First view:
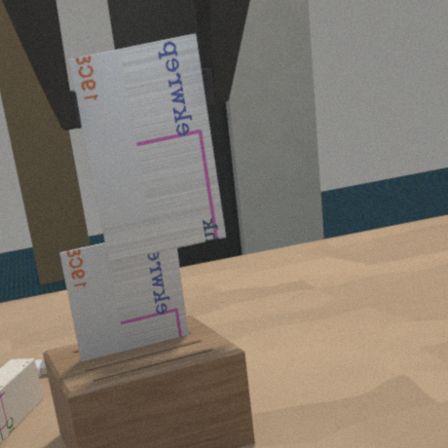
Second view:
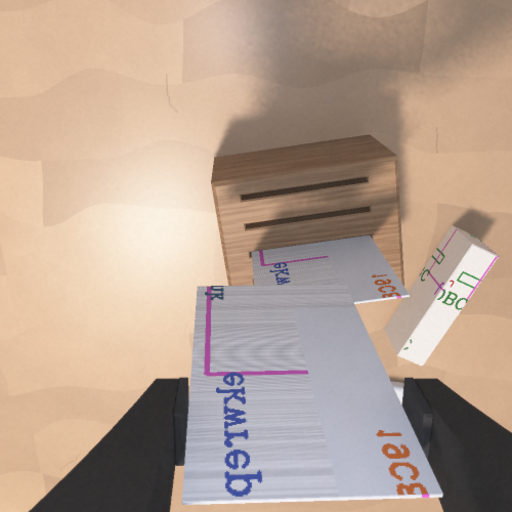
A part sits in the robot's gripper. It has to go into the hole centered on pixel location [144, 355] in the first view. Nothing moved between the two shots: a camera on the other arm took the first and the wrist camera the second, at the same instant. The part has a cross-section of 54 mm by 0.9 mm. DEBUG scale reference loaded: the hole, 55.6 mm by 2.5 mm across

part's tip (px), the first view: [167, 249]
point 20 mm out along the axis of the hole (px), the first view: [137, 313]
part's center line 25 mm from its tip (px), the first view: [158, 194]
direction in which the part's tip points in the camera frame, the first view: [0.19, 0.93, 0.31]
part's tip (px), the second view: [271, 285]
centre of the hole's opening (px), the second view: [307, 218]
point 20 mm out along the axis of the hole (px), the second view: [315, 235]
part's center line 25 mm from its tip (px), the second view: [279, 326]
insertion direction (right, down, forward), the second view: [-0.01, -0.30, 0.95]
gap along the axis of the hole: 43.8 mm
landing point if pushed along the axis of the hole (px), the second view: [264, 238]
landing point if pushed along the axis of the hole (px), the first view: [180, 340]
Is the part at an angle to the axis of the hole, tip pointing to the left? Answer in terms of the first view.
no
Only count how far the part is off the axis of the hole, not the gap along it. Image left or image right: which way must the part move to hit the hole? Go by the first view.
Image left
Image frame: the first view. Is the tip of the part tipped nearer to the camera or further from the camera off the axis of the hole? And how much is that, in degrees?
nearer, 2°
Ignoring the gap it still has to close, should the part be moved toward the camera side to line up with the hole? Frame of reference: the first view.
Yes
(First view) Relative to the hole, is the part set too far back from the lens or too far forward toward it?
Too far back from the lens, 12.0 mm.
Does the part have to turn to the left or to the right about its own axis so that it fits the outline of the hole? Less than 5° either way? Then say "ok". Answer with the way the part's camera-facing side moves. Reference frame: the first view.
right
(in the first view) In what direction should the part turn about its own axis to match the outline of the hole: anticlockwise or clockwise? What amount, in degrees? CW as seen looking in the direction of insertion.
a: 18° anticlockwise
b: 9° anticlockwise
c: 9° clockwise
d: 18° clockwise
b
